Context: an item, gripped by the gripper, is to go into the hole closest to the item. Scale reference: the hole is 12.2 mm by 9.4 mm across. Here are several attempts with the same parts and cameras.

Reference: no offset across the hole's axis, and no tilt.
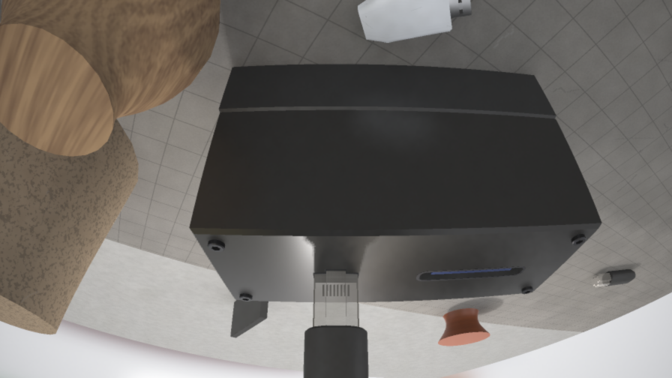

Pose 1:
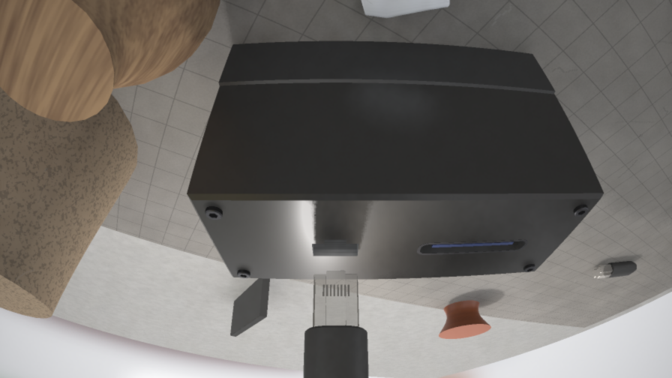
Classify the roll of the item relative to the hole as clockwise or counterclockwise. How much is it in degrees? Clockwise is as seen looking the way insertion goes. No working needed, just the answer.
counterclockwise, 1°

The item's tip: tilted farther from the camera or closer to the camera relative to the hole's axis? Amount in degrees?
0°
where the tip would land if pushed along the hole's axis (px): (335, 258)

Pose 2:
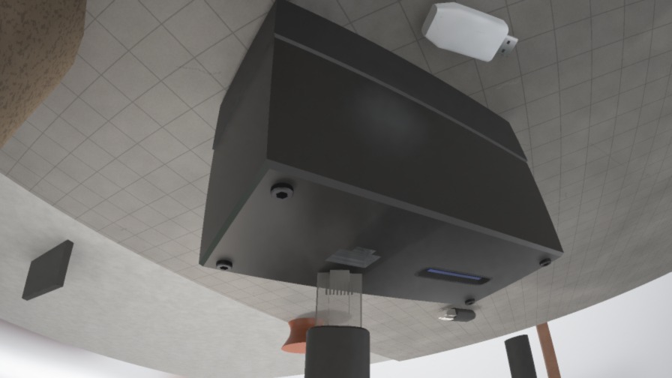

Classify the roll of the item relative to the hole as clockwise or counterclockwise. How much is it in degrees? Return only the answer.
counterclockwise, 32°

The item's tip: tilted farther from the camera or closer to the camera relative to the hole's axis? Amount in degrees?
closer, 1°
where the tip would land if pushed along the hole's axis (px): (339, 274)

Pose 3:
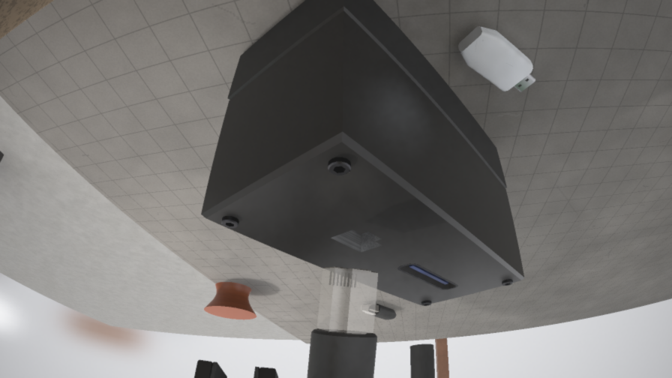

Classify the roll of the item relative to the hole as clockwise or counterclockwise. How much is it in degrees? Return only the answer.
counterclockwise, 21°

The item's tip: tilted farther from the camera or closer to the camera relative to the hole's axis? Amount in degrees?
closer, 15°
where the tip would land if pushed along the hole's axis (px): (350, 236)
